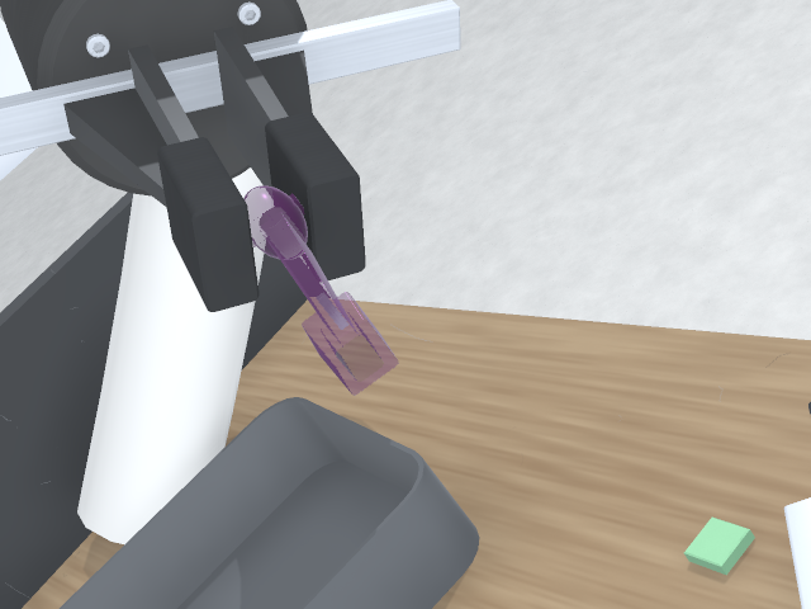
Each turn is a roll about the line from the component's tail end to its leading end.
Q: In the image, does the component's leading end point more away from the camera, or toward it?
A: Toward
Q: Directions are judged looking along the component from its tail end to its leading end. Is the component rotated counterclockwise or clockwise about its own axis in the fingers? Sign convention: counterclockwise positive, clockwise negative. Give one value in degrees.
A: -26
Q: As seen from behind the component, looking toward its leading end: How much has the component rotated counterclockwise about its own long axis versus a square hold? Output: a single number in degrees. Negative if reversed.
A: -26
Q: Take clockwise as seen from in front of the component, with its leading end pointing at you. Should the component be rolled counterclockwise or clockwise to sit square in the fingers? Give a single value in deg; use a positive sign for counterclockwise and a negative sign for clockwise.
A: -26
